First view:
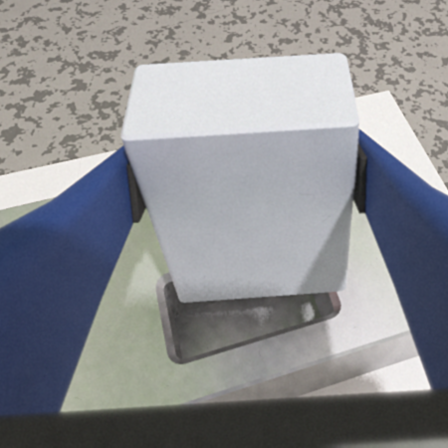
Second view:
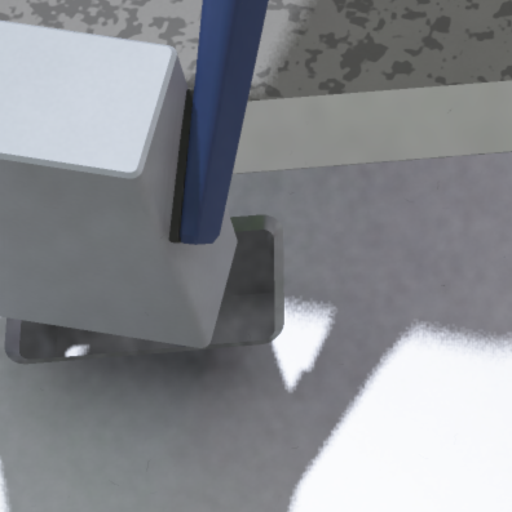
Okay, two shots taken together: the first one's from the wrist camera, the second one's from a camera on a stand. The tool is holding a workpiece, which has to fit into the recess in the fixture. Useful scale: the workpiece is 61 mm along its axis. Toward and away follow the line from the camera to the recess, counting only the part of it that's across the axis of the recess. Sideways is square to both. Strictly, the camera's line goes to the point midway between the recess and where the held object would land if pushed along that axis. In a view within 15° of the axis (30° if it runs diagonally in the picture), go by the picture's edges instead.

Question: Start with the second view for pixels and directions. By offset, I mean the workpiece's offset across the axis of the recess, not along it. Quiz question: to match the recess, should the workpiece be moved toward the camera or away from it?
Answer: Away from it
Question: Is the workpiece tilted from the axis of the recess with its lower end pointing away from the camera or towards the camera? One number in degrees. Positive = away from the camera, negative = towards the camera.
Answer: 5.6
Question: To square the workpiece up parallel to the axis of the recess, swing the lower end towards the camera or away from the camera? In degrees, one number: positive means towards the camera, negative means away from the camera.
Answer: 5.6
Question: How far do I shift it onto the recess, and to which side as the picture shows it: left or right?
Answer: 6 mm to the right
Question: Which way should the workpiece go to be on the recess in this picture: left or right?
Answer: right
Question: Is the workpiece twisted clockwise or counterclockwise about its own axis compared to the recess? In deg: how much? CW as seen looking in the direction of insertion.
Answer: clockwise, 14.2°
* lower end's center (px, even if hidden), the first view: (262, 261)
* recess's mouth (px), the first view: (247, 295)
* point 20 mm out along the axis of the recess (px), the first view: (244, 262)
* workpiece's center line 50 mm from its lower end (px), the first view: (245, 132)
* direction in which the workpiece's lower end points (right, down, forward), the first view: [0.02, 0.69, 0.73]
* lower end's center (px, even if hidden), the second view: (100, 273)
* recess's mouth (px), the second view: (146, 287)
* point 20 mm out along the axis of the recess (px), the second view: (121, 228)
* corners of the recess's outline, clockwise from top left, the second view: (23, 243), (272, 222), (273, 333), (15, 355)
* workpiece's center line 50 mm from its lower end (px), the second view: (26, 127)
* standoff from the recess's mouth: 11 mm
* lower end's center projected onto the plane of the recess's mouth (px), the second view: (115, 305)
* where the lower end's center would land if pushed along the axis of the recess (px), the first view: (263, 279)
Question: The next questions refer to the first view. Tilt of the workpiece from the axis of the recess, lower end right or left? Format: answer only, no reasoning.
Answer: right
